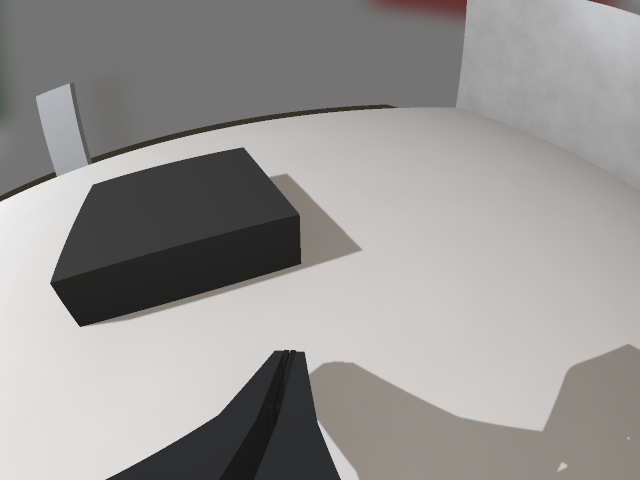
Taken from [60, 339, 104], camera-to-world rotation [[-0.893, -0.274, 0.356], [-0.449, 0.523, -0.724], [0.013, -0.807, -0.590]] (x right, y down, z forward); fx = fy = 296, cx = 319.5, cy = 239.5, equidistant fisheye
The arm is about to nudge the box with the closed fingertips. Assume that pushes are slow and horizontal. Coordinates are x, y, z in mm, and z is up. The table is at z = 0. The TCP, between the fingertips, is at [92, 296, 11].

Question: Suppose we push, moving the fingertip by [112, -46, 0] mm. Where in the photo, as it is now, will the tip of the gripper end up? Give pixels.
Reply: [176, 223]

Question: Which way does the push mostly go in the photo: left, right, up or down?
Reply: up

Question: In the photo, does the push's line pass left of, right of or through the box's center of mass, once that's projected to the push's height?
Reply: Through it

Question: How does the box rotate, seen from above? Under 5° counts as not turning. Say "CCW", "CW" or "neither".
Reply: neither
